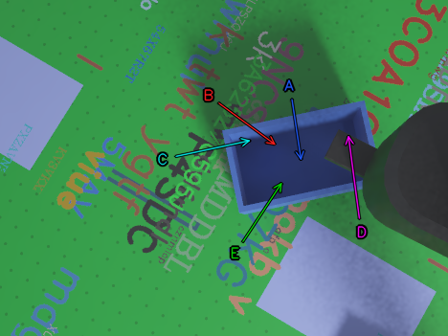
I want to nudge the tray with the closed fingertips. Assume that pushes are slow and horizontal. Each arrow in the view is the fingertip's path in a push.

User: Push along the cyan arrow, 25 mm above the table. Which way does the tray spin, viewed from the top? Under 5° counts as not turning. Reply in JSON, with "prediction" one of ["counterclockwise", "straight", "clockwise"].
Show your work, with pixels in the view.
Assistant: The push goes from (175, 156) to (249, 140).
In the view, it goes mostly right.
The center of mass is at (301, 160).
The push's line passes above the center of mass.
Pushing right, above the center of mass, turns it clockwise.
Answer: {"prediction": "clockwise"}
